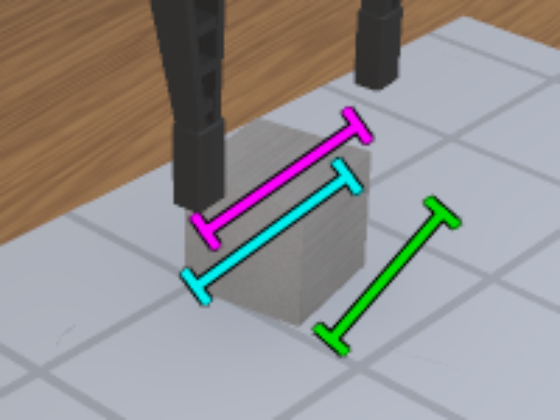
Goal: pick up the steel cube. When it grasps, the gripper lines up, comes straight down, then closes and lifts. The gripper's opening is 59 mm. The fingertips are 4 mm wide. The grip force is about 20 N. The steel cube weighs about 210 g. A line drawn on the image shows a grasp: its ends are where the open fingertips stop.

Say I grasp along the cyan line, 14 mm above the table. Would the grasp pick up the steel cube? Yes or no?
Yes
